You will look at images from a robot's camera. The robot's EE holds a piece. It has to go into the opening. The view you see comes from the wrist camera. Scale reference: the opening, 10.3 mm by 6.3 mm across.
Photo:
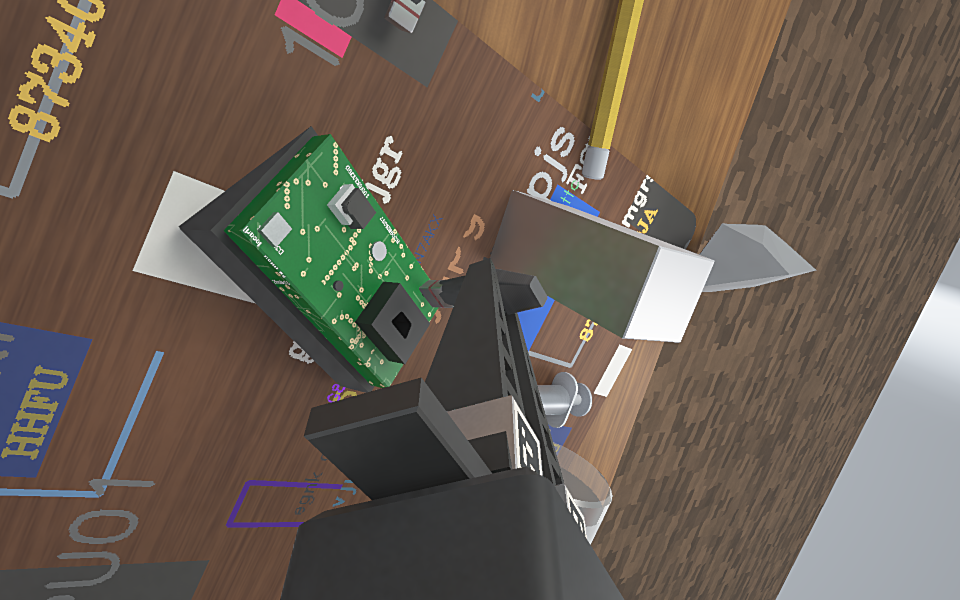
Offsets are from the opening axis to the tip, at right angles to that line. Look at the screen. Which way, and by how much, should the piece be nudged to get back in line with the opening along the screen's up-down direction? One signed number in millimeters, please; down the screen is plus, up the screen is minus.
+12.1 mm

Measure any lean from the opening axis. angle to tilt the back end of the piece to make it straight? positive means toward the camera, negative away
-5°

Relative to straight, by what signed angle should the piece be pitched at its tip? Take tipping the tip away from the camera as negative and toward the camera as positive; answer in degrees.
+5°

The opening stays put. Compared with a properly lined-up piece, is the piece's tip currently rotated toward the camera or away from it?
The tip is rotated 5° away from the camera.

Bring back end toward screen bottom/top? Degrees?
Toward screen bottom, 4°

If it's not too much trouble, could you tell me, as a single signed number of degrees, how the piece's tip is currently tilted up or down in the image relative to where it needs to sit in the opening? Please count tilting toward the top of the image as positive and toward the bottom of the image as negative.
-4°
